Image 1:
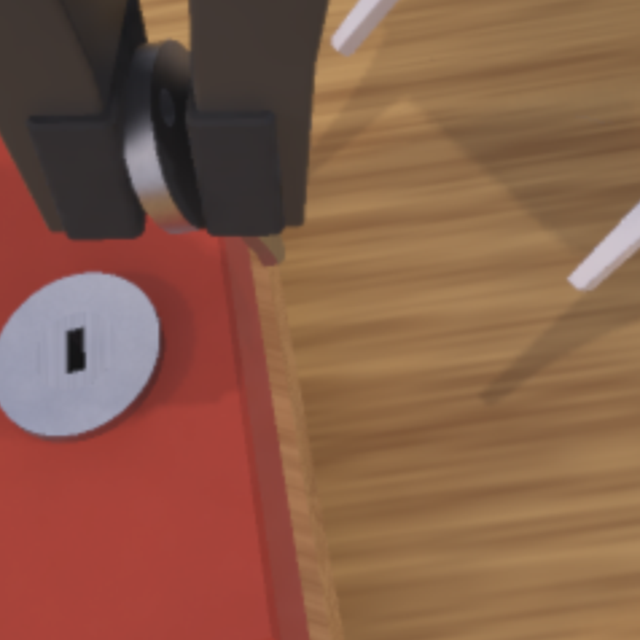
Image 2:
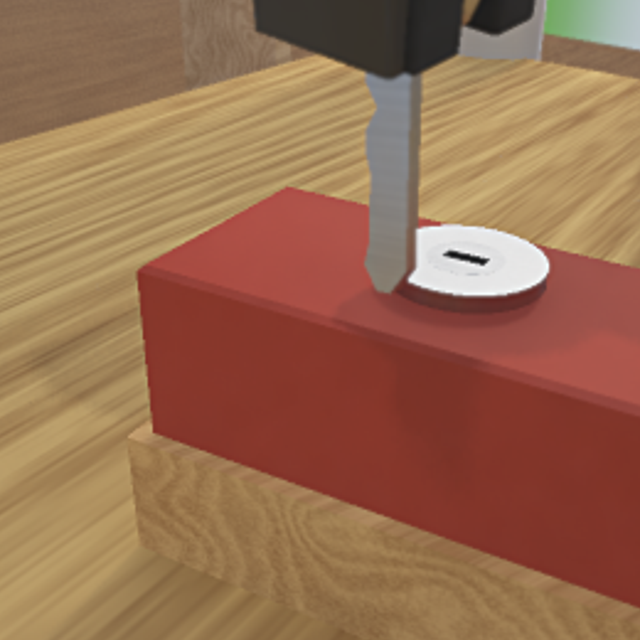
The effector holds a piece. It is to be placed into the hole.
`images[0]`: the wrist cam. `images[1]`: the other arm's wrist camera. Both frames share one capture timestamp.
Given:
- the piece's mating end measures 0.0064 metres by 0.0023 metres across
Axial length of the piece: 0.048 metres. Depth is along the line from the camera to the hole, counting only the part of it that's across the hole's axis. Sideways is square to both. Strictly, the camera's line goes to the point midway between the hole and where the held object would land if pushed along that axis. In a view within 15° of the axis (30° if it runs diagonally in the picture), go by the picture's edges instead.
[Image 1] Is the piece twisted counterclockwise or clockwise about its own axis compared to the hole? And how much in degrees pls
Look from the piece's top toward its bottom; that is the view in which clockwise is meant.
9 degrees clockwise
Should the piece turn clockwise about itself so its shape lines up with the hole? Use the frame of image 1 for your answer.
No
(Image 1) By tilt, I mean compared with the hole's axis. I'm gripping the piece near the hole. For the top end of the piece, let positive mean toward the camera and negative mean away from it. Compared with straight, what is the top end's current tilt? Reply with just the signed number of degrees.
2
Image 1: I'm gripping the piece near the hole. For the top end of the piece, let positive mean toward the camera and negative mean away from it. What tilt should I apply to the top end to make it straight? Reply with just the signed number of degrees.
-2
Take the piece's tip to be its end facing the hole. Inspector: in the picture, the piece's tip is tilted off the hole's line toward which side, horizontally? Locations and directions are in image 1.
Right
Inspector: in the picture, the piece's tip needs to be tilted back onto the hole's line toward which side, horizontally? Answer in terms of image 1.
Left
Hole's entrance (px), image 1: x=75, y=350
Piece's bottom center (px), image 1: x=276, y=254
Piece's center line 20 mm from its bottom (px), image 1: x=229, y=199
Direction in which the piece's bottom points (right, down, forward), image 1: [0.24, 0.48, 0.85]
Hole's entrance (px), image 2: x=466, y=257
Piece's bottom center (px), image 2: x=388, y=290
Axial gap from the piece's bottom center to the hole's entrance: 9.3 mm
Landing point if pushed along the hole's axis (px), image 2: x=385, y=356
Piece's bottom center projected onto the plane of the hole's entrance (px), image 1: x=287, y=283
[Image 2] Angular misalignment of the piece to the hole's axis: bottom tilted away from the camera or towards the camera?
Towards
